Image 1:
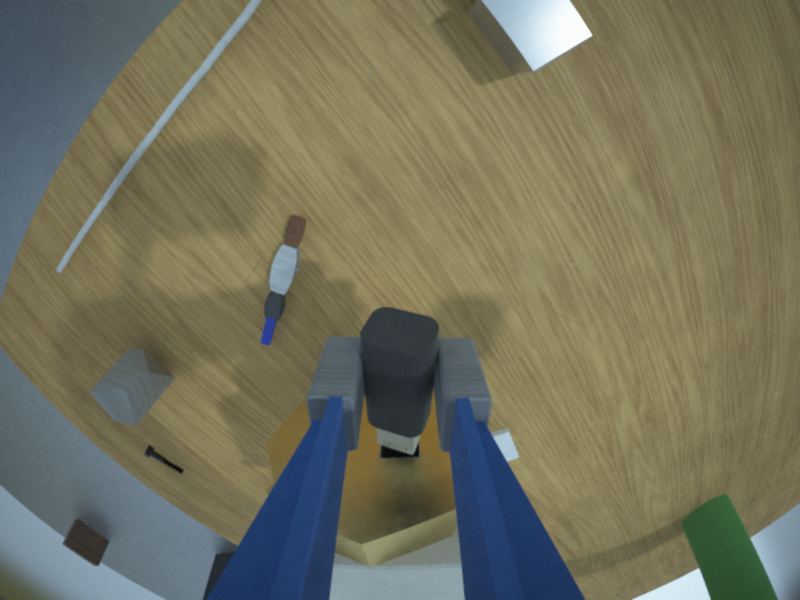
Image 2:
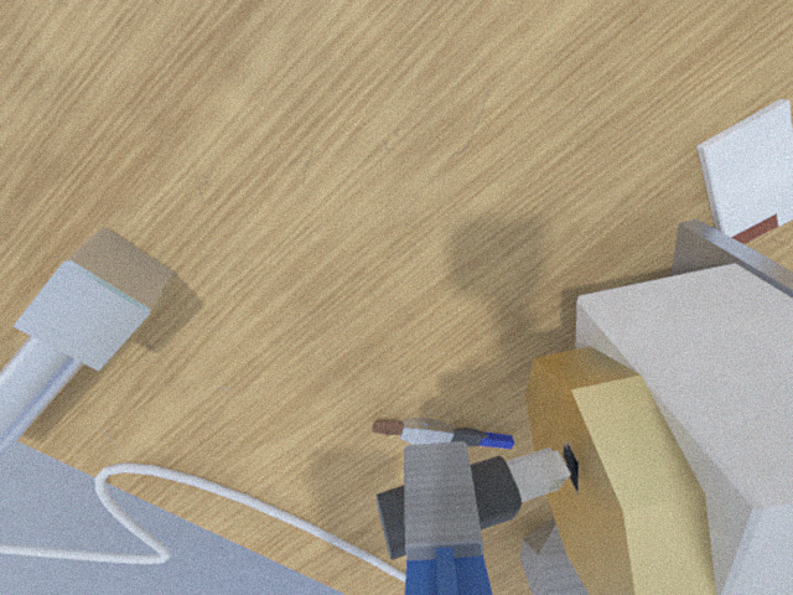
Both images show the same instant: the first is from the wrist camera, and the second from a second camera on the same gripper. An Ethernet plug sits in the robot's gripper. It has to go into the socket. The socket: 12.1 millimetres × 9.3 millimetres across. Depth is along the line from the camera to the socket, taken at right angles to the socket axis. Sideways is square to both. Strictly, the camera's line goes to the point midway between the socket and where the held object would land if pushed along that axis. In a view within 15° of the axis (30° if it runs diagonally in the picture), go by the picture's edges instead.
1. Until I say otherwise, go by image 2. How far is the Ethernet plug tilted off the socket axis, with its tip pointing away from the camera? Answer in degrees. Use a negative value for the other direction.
9
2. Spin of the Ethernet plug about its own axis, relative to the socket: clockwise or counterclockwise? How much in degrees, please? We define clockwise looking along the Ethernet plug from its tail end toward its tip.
20° clockwise
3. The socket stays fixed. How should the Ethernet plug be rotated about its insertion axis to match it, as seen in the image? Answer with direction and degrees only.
counterclockwise 20 degrees
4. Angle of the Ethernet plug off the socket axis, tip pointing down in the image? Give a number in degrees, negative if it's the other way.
-5
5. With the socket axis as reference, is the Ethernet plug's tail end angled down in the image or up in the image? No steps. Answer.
down
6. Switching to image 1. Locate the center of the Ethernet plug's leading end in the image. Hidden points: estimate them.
[398, 441]
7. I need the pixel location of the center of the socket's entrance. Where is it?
[399, 448]
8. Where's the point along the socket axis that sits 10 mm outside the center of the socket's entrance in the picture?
[397, 428]
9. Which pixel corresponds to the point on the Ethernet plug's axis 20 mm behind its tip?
[399, 404]
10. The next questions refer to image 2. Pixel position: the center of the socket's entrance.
[572, 467]
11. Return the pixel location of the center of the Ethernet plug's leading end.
[558, 470]
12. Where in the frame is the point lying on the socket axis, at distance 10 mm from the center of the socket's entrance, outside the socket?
[535, 475]
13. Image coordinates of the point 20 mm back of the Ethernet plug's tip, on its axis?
[489, 492]
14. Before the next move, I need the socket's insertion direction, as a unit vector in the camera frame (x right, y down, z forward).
[0.98, -0.20, 0.02]
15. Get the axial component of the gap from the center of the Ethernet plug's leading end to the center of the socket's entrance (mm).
3.7
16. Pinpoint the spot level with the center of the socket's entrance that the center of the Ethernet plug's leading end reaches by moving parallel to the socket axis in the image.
[572, 467]
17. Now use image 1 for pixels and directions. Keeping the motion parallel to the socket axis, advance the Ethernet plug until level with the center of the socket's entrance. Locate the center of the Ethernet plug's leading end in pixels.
[399, 448]
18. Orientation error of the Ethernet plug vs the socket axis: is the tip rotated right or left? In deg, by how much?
3° left
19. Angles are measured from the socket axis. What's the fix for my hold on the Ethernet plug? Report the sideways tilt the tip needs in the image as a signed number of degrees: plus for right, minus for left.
3°
